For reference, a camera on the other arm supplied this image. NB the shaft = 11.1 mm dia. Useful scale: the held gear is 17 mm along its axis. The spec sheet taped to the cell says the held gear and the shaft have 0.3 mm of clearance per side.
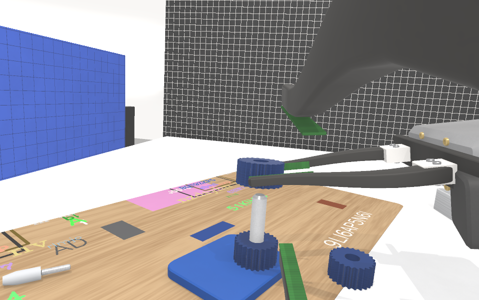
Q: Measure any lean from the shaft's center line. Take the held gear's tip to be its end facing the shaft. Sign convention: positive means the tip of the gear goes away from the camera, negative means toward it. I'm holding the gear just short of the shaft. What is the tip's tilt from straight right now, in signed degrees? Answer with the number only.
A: -4
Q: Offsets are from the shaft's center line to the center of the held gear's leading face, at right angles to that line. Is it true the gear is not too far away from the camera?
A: Yes
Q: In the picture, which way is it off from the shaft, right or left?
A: left
